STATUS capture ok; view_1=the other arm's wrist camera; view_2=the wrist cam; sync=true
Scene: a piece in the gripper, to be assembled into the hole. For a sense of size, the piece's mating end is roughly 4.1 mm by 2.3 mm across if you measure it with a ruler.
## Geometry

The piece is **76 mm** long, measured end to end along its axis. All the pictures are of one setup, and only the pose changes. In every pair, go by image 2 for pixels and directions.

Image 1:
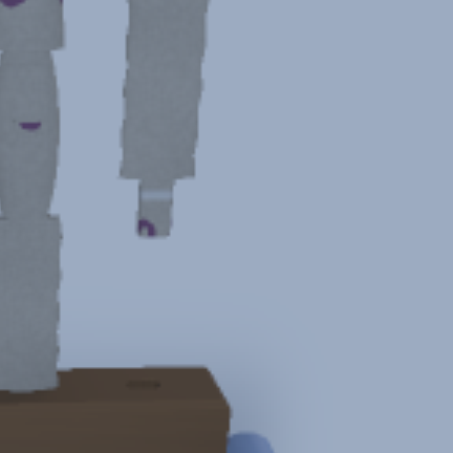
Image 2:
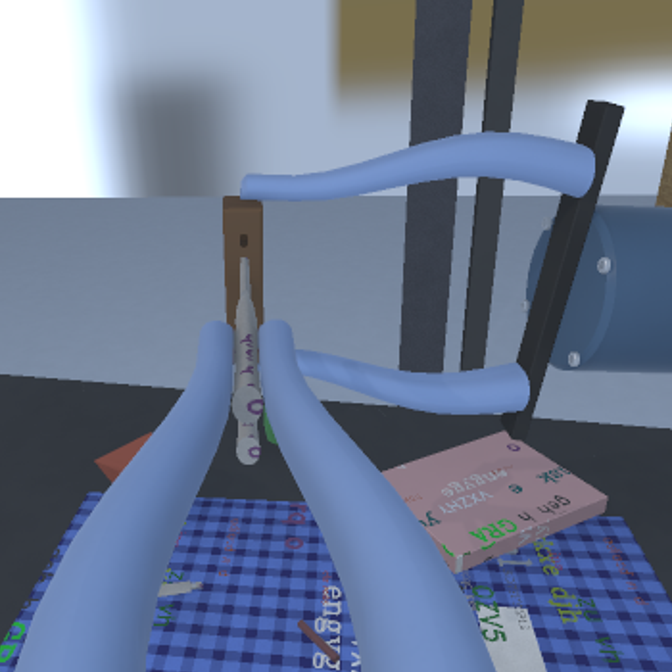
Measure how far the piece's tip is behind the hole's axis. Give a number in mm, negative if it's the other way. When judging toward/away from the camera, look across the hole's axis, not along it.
0

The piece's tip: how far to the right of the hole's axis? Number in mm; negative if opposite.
0

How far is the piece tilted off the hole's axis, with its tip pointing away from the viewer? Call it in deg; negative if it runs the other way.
0

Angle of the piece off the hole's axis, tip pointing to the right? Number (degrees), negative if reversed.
0
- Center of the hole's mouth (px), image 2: (244, 240)

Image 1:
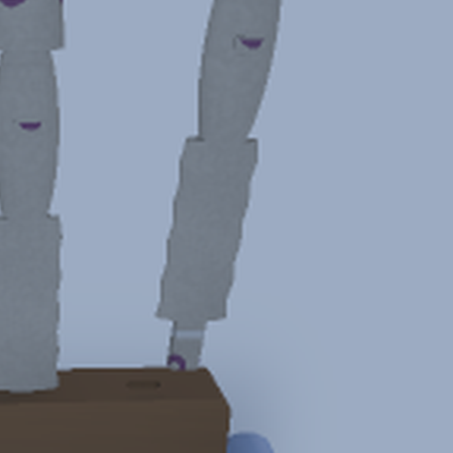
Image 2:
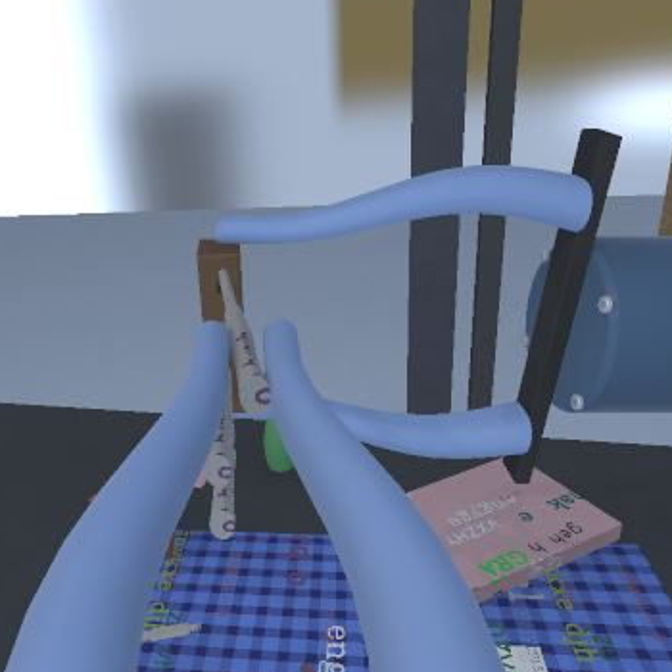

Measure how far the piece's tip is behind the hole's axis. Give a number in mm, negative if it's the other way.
-5

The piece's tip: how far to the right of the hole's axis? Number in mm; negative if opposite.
0

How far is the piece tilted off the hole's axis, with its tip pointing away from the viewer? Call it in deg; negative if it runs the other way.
+4

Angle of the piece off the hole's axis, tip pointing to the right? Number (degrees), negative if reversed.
-6
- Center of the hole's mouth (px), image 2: (221, 287)
